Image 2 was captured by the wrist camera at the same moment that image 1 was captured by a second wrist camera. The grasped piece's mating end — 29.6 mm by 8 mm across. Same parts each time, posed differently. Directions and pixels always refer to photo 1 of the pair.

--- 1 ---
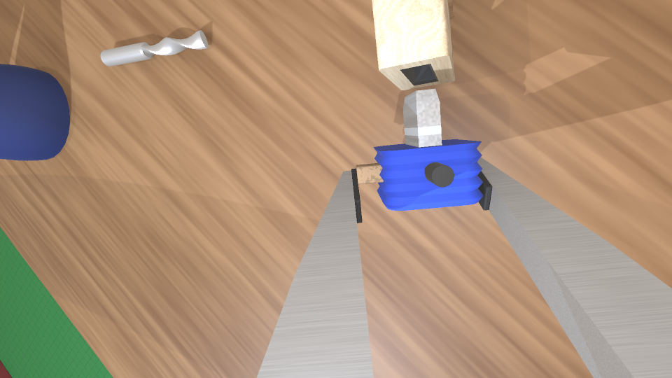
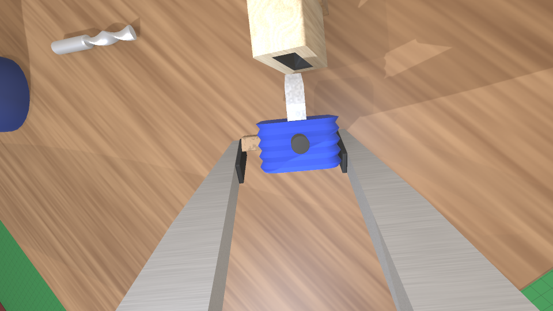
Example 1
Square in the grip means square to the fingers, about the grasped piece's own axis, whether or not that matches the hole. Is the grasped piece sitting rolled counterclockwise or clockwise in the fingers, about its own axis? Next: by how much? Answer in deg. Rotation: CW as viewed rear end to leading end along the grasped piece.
0.0°

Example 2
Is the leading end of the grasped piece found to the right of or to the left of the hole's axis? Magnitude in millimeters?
1.5 mm left

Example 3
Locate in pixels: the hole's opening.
x=421, y=76

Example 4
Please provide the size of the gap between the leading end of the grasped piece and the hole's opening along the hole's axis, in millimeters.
6.7

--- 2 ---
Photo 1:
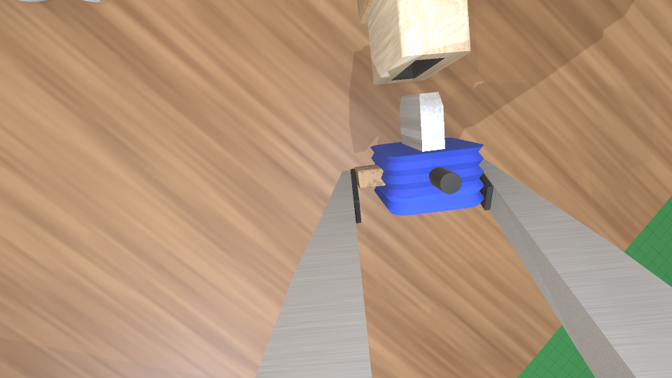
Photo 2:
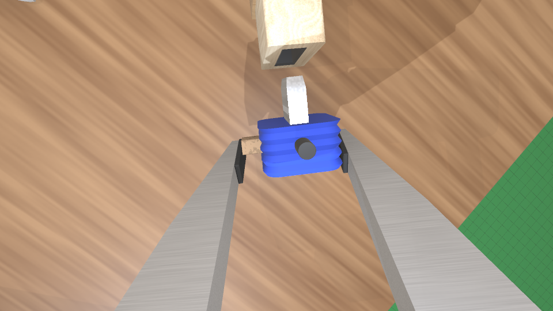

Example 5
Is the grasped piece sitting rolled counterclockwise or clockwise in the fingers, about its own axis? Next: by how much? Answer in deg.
5.0° clockwise

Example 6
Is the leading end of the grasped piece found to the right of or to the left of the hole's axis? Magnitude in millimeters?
0.5 mm right

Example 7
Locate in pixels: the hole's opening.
x=415, y=70

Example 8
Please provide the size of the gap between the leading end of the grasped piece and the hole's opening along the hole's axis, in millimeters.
9.2

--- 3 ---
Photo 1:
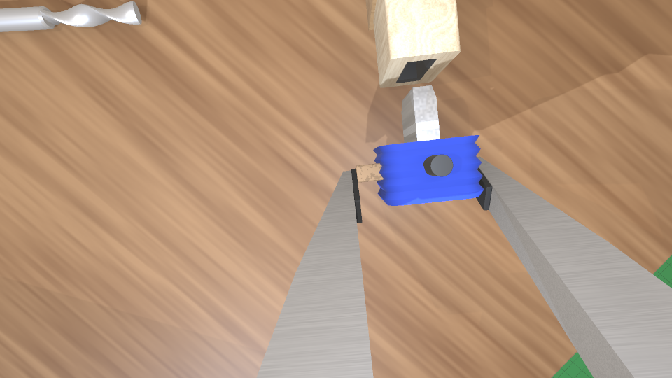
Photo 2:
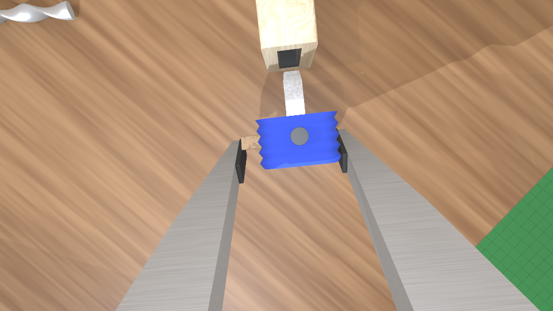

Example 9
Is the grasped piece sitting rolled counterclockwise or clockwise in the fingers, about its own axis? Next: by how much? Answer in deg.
0.0°

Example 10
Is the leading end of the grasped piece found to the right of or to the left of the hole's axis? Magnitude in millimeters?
0.0 mm

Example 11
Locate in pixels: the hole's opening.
x=414, y=72

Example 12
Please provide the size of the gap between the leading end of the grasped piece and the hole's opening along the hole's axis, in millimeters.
8.0

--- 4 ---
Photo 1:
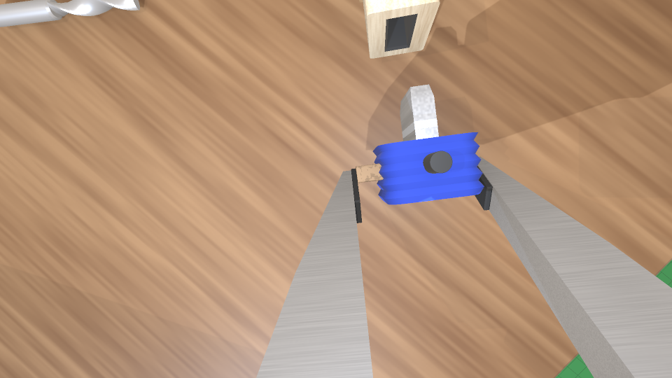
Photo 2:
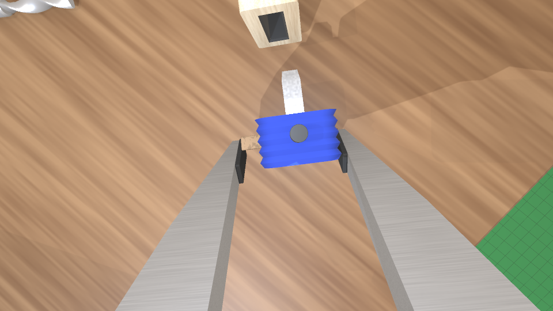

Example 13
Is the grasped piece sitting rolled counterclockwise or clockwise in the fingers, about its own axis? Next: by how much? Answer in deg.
0.0°

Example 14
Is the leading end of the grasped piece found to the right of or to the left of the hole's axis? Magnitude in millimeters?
2.8 mm right

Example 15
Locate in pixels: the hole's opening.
x=399, y=35

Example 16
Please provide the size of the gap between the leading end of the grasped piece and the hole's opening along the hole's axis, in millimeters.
21.3

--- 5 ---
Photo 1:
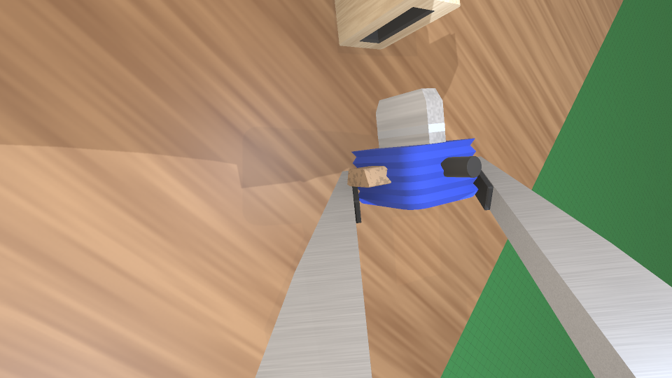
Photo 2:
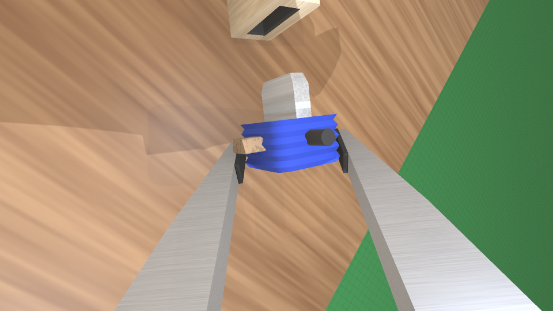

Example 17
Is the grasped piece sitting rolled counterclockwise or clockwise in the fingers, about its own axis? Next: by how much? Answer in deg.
31.8° clockwise

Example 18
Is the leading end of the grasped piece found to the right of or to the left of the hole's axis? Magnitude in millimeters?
1.9 mm right

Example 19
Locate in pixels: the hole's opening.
x=393, y=27

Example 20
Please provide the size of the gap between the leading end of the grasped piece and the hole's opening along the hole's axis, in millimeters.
25.4
